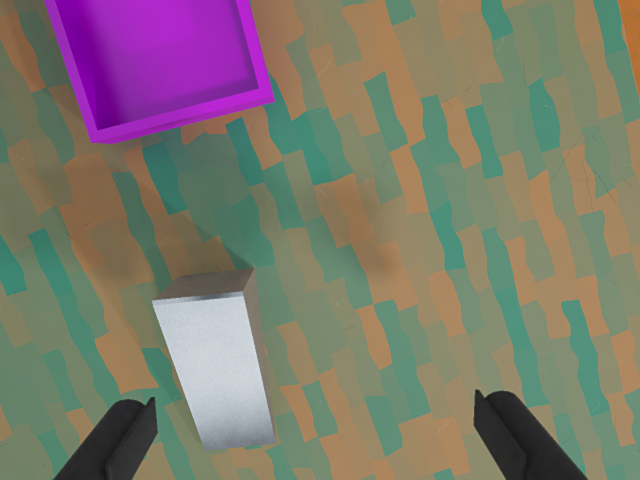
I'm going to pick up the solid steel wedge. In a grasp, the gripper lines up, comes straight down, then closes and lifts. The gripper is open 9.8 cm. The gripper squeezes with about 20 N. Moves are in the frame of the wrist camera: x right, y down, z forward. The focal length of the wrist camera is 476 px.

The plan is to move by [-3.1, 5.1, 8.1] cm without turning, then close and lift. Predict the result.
The fingers miss it, and close on air.

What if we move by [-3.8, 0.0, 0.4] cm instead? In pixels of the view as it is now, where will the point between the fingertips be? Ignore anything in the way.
[195, 406]

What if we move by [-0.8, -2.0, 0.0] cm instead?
[291, 345]

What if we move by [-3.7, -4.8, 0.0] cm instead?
[196, 255]

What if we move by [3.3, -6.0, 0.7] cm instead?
[419, 216]
